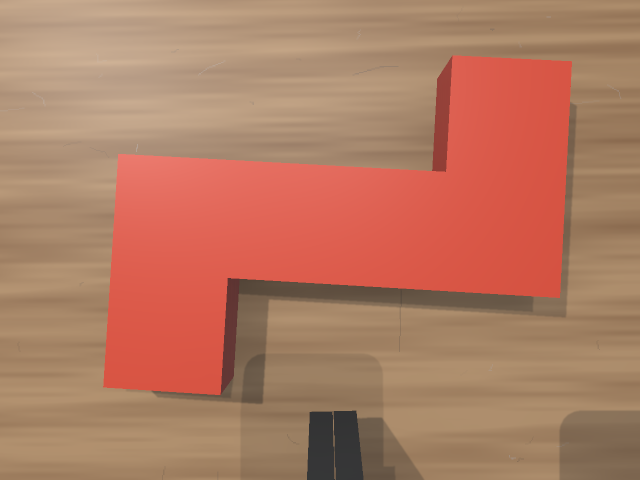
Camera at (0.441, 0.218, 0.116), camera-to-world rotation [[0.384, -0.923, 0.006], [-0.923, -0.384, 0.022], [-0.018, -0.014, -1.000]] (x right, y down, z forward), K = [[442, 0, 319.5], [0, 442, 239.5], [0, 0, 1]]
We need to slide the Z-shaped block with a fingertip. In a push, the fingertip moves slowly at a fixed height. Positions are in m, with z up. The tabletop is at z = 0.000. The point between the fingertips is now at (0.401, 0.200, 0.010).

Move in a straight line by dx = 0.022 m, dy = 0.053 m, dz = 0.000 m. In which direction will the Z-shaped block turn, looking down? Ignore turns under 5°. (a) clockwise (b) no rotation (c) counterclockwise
a
